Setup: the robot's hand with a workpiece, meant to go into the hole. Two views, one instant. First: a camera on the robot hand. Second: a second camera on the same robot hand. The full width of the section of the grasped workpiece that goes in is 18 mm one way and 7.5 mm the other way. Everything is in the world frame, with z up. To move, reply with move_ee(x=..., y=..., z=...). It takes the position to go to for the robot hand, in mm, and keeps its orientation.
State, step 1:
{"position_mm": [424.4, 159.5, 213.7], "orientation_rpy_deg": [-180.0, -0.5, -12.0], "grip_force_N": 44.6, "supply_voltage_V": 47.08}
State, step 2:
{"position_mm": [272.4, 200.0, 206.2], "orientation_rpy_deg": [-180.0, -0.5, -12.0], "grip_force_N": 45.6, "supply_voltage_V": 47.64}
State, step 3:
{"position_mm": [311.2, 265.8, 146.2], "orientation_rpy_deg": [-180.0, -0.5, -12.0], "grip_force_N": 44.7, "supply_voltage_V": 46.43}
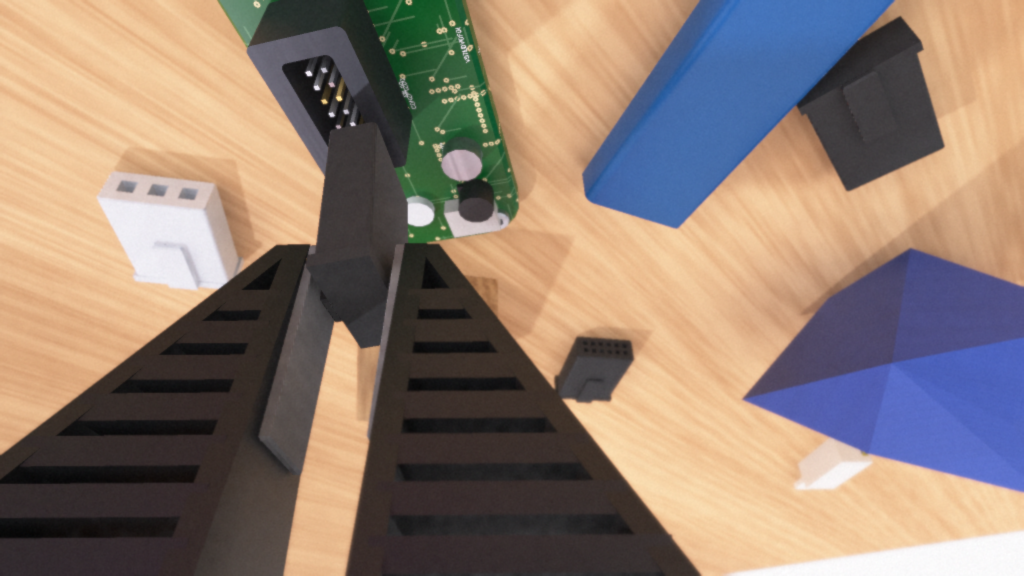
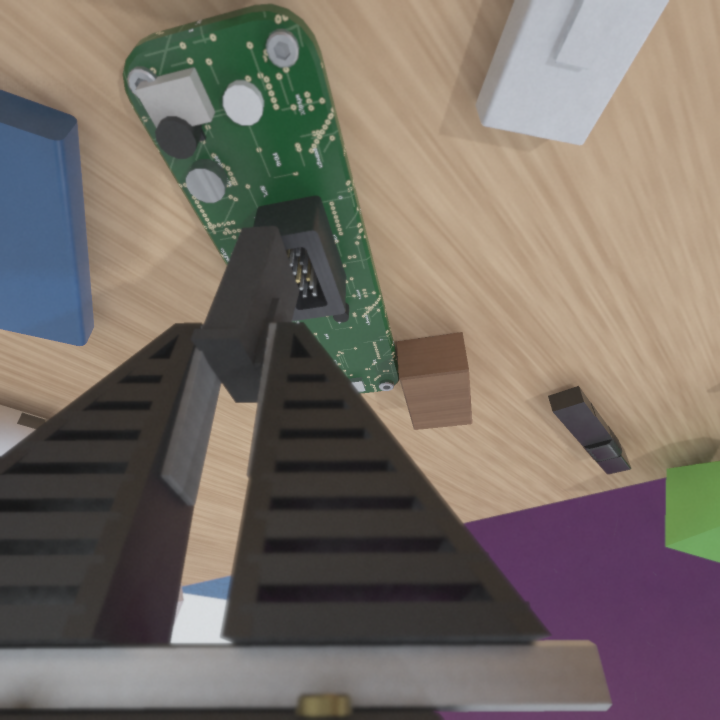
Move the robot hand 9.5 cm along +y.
move_ee(x=311.2, y=360.8, z=146.2)
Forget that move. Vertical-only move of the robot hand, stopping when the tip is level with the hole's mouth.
move_ee(x=311.2, y=265.8, z=142.8)
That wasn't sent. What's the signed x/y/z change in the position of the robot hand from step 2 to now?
[38.8, 65.8, -60.0]
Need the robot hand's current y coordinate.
265.8
